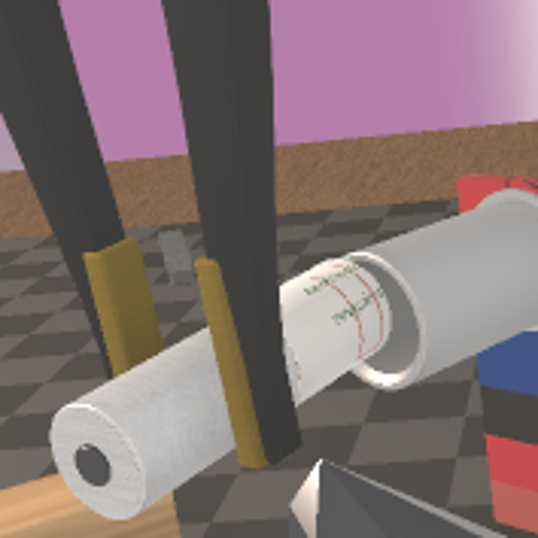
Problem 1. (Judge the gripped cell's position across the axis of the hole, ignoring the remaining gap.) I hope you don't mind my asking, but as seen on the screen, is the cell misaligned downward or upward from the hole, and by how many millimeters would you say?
Upward, 4.6 mm
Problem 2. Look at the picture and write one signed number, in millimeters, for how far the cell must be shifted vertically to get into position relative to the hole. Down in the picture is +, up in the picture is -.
+4.6 mm
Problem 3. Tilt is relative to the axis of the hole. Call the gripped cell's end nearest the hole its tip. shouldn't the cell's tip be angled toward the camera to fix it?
yes
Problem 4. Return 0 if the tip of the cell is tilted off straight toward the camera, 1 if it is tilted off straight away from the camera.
1
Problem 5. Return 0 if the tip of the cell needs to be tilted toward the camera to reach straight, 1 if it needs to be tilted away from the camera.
0
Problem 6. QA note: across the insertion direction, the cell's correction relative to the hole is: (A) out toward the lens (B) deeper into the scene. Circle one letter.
A
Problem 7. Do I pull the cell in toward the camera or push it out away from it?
Pull it in toward the camera, 2.7 mm.
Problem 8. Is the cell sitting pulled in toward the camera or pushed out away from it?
Pushed out away from the camera, 2.7 mm.
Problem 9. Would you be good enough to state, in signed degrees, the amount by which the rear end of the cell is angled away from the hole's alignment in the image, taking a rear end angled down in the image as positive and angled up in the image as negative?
+7°
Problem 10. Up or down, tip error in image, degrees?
Up 7°
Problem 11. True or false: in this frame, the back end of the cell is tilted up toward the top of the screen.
False
